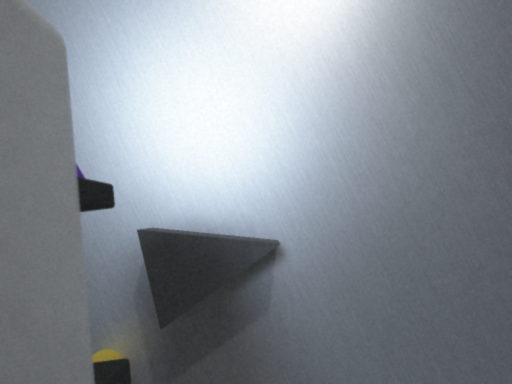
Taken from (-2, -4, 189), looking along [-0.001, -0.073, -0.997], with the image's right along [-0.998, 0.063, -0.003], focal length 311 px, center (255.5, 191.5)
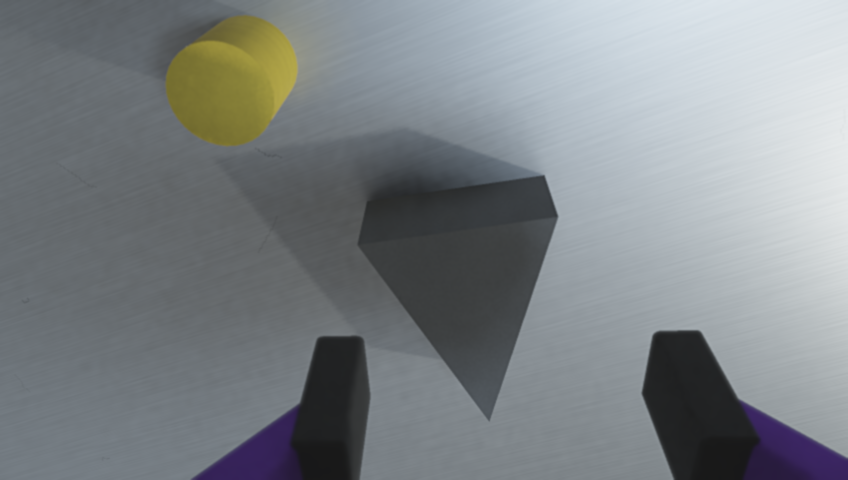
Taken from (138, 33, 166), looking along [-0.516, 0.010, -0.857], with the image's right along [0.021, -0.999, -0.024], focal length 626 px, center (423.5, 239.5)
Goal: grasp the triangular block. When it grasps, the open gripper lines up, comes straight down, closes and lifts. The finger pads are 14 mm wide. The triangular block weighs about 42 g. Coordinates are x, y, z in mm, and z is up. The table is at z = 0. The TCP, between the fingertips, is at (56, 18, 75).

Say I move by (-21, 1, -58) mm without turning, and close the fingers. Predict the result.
It's held firmly, and lifts cleanly.

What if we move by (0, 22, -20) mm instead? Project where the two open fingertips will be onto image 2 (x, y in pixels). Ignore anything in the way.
(279, 301) and (519, 296)

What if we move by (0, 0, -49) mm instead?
(386, 237) and (592, 232)

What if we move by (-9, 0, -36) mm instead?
(383, 295) and (597, 291)

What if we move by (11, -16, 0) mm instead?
(452, 325) and (746, 320)

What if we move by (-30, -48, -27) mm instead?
(570, 387) and (783, 384)

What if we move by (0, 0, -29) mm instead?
(380, 282) and (610, 277)

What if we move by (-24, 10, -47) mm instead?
(349, 313) and (542, 310)
